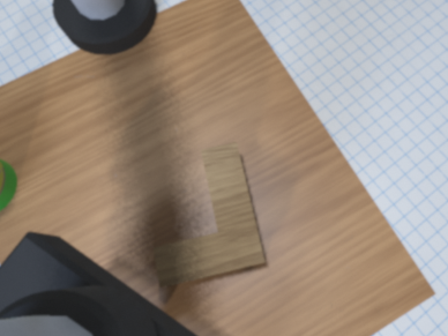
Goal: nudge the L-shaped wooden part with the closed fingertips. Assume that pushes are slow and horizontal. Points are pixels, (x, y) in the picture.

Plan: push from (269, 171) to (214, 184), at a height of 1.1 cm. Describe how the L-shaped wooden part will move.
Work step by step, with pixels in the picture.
In the picture, it goes mostly left.
The center of mass is at (219, 224).
The push's line passes above the center of mass.
Pushing left, above the center of mass, turns it counterclockwise.
Answer: It slides, and turns counterclockwise by about 30° (seen from above).
